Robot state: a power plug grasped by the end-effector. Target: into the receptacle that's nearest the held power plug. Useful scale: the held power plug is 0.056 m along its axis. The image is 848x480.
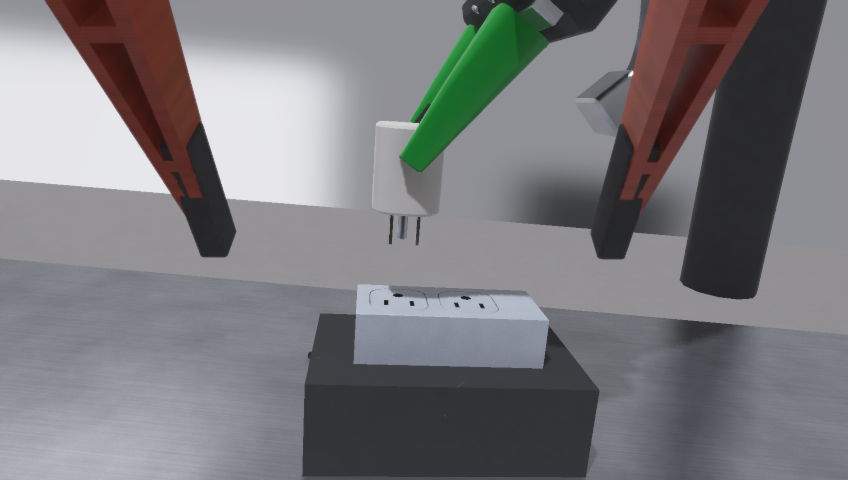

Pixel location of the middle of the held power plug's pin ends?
(402, 241)

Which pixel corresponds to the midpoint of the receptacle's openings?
(398, 299)

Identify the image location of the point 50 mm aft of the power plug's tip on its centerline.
(409, 137)

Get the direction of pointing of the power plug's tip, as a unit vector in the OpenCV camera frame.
[-0.07, 0.97, 0.24]

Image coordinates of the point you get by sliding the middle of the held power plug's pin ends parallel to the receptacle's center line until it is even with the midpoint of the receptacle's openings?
(398, 299)

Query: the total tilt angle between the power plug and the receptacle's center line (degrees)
0°
